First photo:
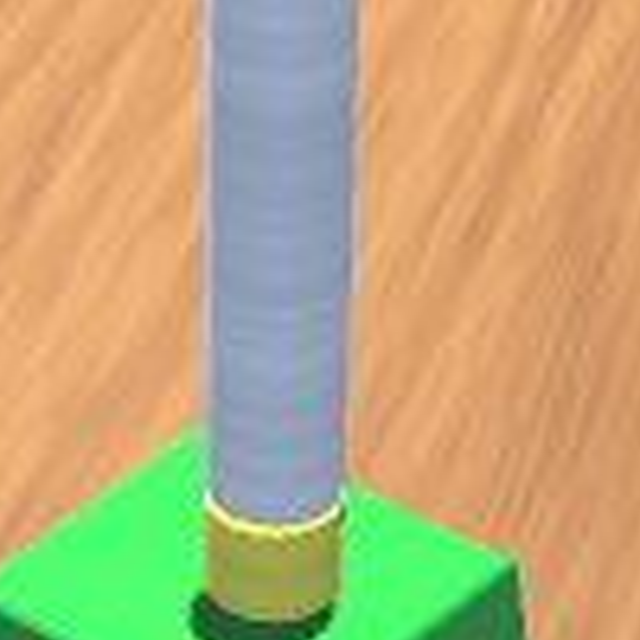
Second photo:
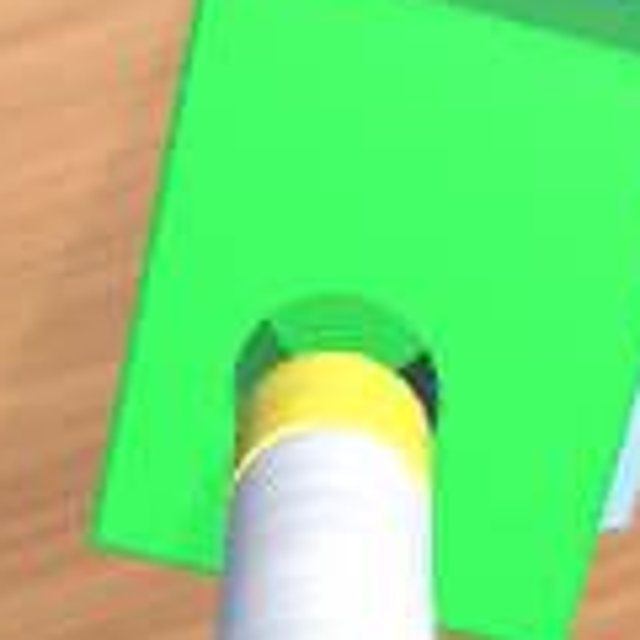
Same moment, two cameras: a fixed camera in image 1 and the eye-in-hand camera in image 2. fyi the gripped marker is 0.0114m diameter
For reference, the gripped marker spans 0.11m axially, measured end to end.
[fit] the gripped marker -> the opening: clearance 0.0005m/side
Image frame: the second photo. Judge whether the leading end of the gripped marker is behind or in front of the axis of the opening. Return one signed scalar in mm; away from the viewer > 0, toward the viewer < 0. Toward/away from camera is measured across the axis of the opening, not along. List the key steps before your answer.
The second photo: leading end at [333, 436], opening at [335, 397]
The first photo: leading end at [272, 585], opening at [262, 610]
Let g be the gap along the axis, d the offset away from the second photo's camera, and s the offset to the right in the second photo
s ≈ 0.2 mm
In the second photo it looks 2.2 mm out along the axis: 0.29 g + 0.96 d = 2.2
In the first photo it looks 1.9 mm out along the axis: 0.79 g - 0.44 d + 0.43 s = 1.9
Solving: g = 3.1 mm, d = 1.4 mm
Answer: 1.4
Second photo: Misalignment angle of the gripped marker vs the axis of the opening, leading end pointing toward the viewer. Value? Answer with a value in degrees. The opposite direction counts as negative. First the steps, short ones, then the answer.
If it were straight, the gripped marker would be seen about 17° from end-on
It's seen about 25° from end-on
Its back end leans 25 - 17 = 8° away from the viewer, so its leading end points toward the viewer
Answer: 8
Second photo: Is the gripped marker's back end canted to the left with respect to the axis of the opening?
No
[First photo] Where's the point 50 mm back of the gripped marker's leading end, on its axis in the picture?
[280, 78]
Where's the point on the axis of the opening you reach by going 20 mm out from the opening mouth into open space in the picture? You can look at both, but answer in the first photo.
[231, 414]
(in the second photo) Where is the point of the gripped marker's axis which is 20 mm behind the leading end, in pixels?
[326, 597]
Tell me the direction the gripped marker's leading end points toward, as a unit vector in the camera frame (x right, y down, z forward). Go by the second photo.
[-0.03, -0.60, 0.80]
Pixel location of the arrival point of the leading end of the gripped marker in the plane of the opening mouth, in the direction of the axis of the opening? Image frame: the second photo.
[335, 421]
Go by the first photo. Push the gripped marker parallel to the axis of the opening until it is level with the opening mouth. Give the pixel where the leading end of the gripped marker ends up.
[277, 614]
